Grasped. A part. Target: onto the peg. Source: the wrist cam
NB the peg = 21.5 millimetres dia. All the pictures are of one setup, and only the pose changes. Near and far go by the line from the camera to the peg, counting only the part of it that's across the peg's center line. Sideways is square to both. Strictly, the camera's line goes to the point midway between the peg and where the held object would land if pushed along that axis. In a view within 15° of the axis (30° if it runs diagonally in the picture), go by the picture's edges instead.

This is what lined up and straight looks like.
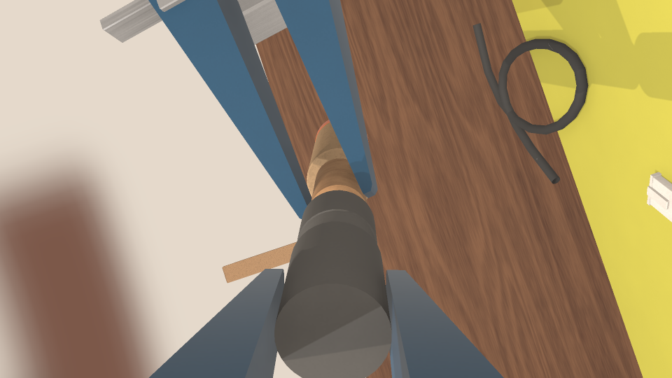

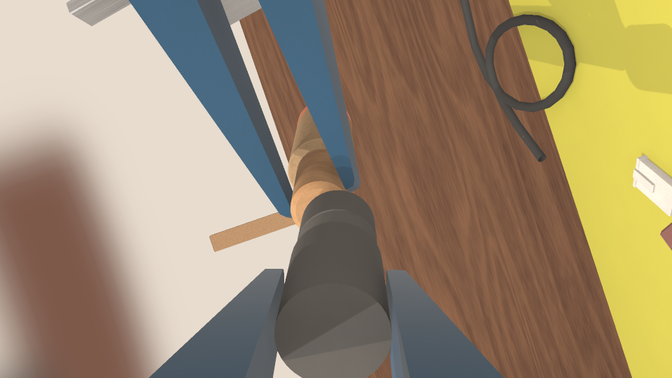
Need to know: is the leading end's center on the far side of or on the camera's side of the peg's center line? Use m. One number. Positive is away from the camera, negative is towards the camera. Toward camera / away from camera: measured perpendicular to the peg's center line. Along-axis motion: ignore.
0.0028
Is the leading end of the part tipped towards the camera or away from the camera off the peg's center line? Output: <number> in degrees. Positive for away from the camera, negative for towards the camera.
4
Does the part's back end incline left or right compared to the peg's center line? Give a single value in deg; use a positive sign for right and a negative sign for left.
-2
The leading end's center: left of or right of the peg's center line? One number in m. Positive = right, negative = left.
0.0064
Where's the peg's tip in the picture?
[320, 211]

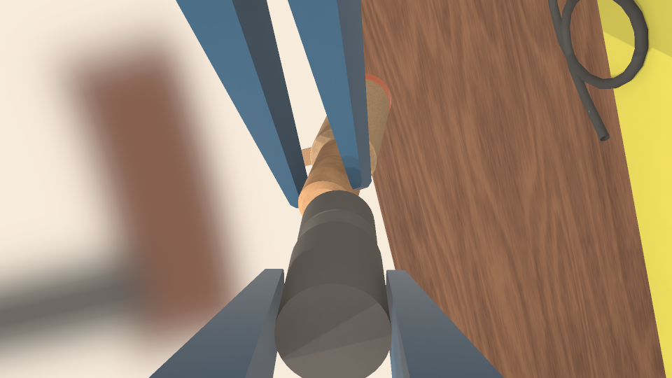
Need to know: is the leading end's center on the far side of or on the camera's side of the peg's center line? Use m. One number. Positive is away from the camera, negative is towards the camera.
-0.0033
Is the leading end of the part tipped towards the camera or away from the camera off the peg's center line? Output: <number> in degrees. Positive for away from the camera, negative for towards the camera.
14
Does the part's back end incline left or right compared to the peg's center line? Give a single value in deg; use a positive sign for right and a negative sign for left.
5
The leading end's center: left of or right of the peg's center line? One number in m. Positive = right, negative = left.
0.0062
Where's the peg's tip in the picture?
[325, 209]

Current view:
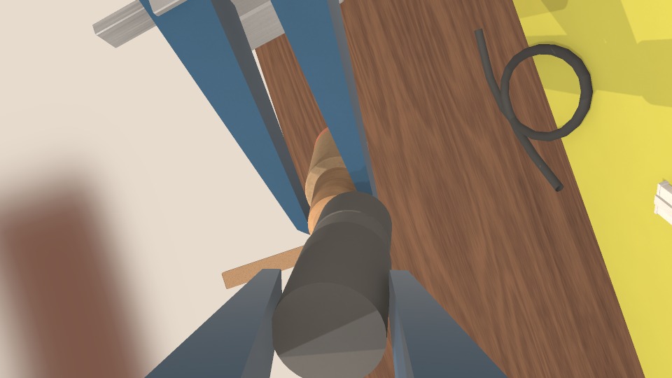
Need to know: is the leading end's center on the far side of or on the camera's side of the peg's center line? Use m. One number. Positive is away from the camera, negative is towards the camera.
-0.0009
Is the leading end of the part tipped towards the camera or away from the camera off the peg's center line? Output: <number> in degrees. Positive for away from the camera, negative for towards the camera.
0
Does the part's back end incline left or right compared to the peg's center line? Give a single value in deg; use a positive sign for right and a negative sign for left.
-6
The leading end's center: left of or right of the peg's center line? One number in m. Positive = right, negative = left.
0.0062
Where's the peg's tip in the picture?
[337, 225]

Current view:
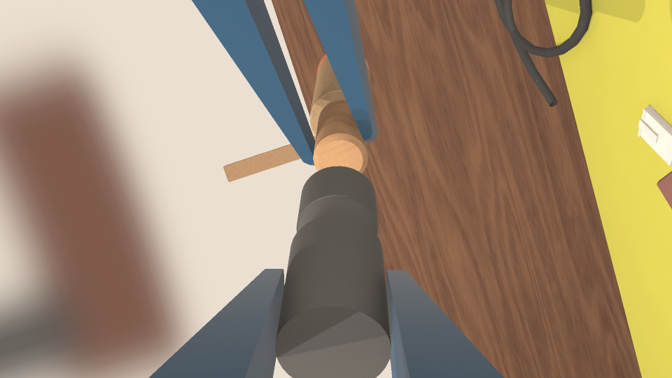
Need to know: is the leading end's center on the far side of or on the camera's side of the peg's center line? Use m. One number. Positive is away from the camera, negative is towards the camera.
0.0000
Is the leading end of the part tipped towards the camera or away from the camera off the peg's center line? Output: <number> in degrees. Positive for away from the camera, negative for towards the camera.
-1
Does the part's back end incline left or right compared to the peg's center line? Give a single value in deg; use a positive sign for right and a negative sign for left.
0
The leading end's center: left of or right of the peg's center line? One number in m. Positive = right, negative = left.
-0.0003
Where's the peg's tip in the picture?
[340, 160]

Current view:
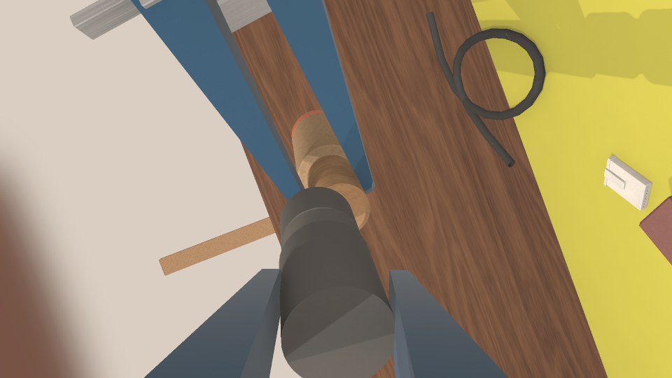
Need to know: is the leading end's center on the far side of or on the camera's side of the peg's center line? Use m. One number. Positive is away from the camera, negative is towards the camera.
-0.0041
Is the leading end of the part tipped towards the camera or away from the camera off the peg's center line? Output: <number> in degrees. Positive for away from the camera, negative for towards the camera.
0
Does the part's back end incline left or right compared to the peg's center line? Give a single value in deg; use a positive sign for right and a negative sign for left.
0
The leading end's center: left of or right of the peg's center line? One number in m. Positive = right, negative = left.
-0.0096
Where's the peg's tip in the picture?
[342, 212]

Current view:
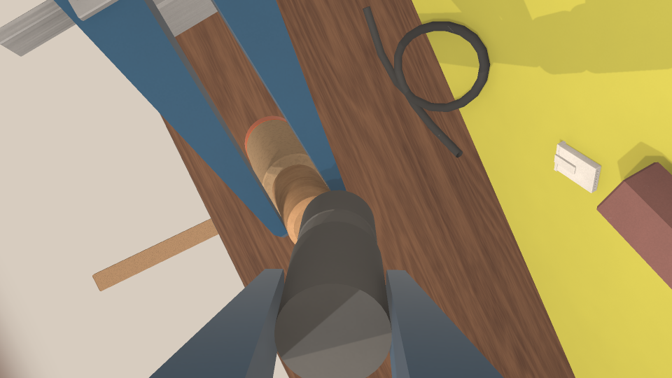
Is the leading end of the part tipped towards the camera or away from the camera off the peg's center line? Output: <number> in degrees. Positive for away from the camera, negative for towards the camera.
9
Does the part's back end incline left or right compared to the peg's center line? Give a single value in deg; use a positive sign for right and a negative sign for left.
-13
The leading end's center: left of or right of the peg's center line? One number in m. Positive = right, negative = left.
0.0063
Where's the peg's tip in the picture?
[318, 226]
